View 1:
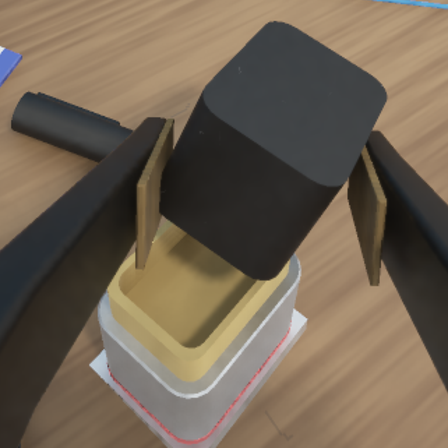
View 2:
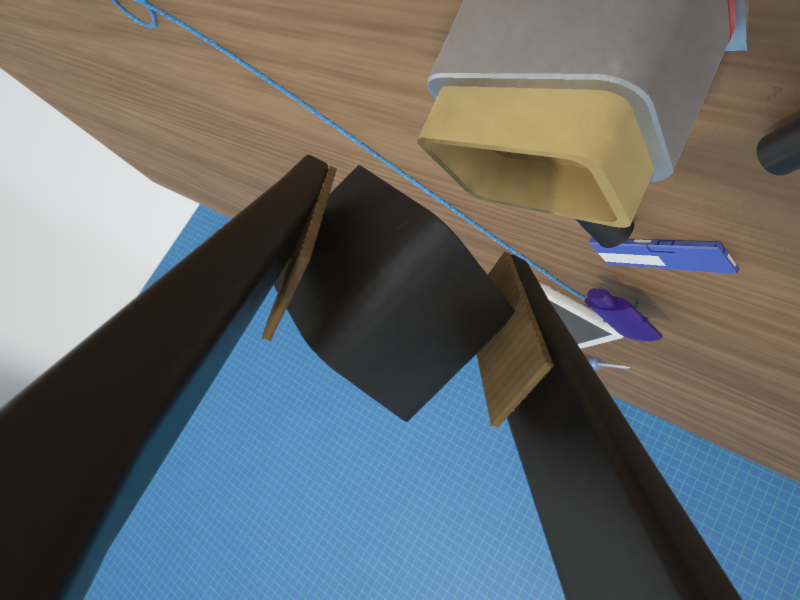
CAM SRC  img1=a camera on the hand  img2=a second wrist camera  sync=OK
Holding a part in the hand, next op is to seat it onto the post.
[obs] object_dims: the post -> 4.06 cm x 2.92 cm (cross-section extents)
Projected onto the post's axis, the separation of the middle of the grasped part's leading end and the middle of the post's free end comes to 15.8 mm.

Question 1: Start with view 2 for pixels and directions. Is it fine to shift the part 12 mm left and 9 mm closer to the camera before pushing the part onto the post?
Not yet. That move goes the wrong way. Tilt the part's rear end 21.2° right, pivoting on its leading end. Twist it 11.5° clockwise, as seen from its rear end. Shift the part 12 mm right and 9 mm closer to the camera. Then push it straight on.
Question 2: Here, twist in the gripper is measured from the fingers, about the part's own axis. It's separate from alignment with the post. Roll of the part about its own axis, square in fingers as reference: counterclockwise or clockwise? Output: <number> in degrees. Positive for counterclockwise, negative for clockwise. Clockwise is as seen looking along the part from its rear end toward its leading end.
-22.4
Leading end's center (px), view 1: [245, 187]
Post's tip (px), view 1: [202, 263]
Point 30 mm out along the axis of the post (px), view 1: [203, 193]
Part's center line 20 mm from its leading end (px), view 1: [279, 130]
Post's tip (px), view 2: [520, 182]
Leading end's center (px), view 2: [432, 236]
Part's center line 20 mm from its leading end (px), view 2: [369, 299]
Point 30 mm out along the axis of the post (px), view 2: [461, 315]
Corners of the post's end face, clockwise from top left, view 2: [409, 135], [596, 157], [635, 230], [473, 198]
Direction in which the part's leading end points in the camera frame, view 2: [0.71, -0.70, -0.01]
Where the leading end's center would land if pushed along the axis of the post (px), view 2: [461, 172]
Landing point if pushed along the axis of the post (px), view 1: [242, 222]
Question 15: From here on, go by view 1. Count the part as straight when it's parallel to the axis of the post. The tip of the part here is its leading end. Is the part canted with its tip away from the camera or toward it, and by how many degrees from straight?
Tip toward the camera, 8.2°
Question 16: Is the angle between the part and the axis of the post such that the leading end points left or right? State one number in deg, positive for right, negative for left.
-19.7
